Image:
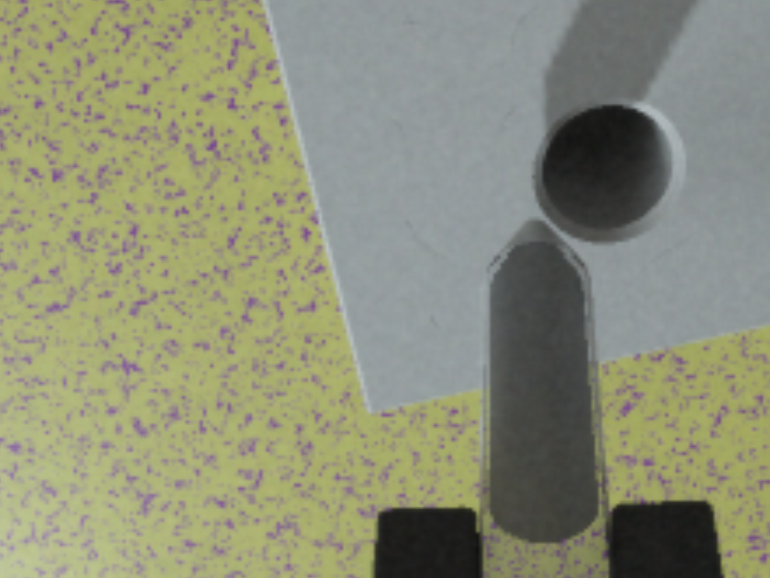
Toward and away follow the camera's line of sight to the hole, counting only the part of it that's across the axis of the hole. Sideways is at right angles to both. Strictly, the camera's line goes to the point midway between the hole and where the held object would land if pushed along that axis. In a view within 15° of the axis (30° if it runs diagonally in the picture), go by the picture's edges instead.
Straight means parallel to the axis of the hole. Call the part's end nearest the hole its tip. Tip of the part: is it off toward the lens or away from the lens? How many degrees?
Toward the lens, 9°

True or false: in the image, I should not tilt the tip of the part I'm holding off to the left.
False

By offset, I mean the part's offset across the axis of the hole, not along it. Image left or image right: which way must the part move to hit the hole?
Image right

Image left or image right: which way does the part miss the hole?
Image left
